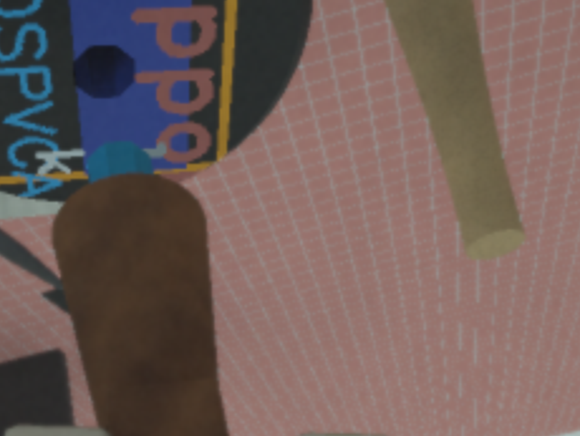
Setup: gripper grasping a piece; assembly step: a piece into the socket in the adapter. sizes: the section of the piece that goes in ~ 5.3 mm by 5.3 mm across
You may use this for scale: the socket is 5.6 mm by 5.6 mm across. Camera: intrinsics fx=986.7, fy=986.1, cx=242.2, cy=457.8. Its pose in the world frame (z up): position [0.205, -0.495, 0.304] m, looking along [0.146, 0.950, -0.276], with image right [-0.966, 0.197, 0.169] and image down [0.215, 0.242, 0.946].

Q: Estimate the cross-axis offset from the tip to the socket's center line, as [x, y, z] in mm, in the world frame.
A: [0.0, 0.0, 0.0]
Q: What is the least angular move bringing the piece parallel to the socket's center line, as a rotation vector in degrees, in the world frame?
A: [0, 0, 0]
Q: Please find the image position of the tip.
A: (118, 165)
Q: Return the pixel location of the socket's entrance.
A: (104, 72)
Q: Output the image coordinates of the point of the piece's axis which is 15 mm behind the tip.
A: (140, 299)
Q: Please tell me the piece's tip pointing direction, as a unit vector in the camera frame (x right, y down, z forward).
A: [-0.18, -0.84, 0.51]
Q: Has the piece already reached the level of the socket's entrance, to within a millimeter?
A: No
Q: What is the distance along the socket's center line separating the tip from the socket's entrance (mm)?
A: 12
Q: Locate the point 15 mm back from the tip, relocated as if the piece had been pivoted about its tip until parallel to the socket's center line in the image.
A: (140, 299)
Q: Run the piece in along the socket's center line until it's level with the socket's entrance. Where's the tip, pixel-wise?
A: (104, 72)
